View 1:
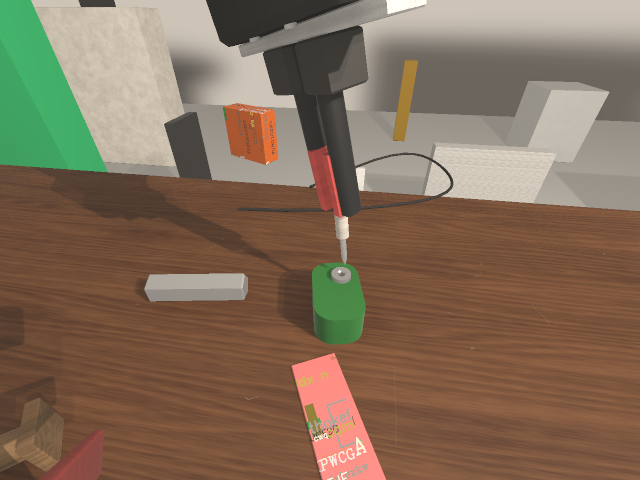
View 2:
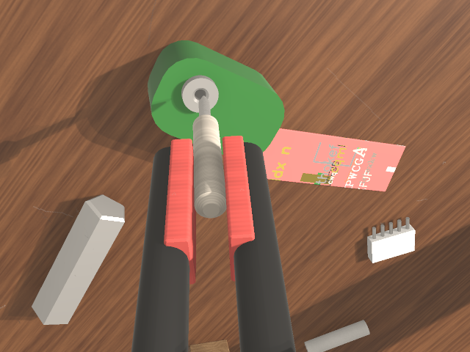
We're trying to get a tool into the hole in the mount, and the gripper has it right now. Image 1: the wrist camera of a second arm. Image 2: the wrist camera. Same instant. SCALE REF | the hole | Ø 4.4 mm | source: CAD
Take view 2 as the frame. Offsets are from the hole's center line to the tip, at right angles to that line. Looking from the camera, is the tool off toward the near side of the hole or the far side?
Near side

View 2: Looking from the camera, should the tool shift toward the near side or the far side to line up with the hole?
Far side

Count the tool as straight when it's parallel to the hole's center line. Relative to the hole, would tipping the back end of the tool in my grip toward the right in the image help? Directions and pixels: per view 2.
Yes

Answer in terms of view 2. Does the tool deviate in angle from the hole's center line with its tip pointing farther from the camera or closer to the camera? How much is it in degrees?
0°

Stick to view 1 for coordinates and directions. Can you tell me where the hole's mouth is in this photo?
(341, 273)

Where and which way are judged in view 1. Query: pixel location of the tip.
(344, 264)

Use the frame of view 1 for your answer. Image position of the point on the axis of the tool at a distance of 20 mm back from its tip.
(342, 239)

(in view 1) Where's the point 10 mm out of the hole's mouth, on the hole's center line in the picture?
(341, 262)

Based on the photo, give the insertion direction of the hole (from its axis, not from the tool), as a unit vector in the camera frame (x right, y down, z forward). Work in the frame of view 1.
[0.00, 0.80, 0.59]

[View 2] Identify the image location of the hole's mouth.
(200, 95)

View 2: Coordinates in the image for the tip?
(203, 96)

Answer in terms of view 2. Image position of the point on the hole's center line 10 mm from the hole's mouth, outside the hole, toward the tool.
(204, 105)

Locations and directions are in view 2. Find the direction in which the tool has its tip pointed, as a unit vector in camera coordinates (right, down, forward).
[-0.08, -0.56, 0.83]

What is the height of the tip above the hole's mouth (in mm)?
7.1

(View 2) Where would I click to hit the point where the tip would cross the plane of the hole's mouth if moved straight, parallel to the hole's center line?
(200, 89)

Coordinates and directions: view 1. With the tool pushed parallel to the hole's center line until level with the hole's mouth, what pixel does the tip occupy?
(344, 272)
